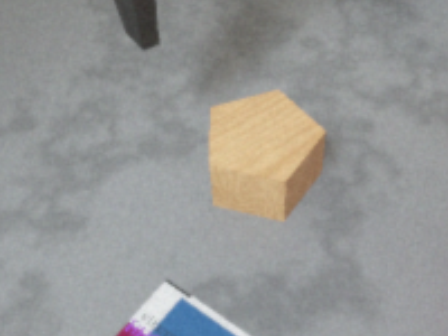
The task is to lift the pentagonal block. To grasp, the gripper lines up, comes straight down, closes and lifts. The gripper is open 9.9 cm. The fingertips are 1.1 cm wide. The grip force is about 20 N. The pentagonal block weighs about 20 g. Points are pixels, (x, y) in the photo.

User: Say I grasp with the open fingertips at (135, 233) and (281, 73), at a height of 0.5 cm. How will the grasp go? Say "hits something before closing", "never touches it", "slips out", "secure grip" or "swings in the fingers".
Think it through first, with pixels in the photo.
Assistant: Way in: clear.
The fingers overlap it by 2.0 cm from their tips.
They meet a corner or a slope.
That's too steep for friction to hold.
Answer: slips out
